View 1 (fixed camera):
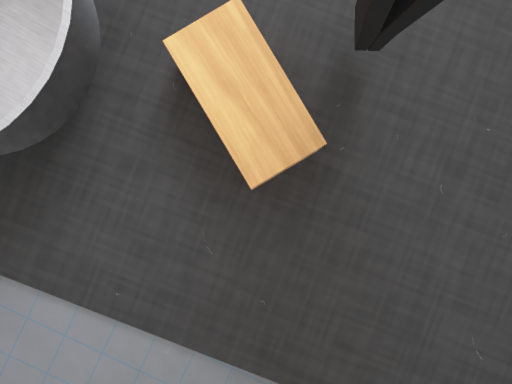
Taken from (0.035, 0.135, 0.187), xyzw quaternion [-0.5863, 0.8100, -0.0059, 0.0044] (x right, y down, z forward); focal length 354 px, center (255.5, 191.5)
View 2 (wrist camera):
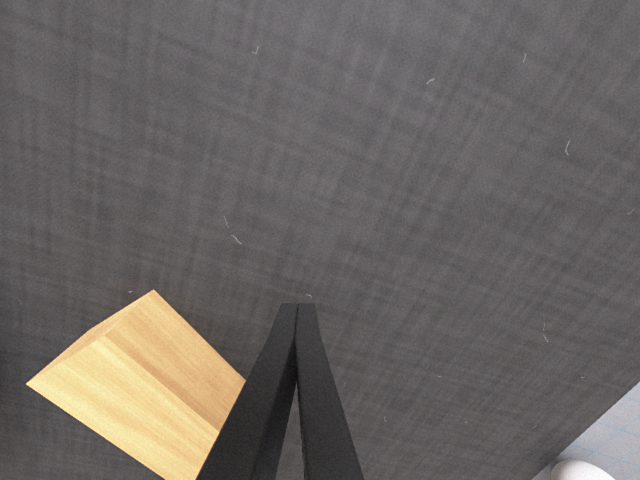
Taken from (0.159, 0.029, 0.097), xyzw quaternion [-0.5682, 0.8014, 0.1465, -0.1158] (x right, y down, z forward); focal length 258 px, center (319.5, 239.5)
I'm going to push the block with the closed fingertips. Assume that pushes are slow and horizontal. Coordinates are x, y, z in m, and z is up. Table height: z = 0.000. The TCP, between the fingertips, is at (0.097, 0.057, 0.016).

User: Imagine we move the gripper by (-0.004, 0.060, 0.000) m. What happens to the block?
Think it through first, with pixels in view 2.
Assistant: The push goes from (298, 326) to (167, 373).
In view 2, it goes mostly left.
The center of mass is at (167, 391). Projected to the push's height, it's at (165, 395).
The push's line passes above the center of mass.
Pushing left, above the center of mass, turns it counterclockwise.
Answer: It slides, and turns counterclockwise by about 15° (seen from above).

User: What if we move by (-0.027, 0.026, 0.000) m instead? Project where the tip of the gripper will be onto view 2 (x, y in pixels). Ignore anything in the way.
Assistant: (264, 390)

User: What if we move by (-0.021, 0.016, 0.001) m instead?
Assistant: (279, 375)

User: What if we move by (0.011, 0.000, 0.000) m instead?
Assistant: (287, 303)

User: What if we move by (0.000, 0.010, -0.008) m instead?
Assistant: (277, 321)

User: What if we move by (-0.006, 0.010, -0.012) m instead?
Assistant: (283, 323)
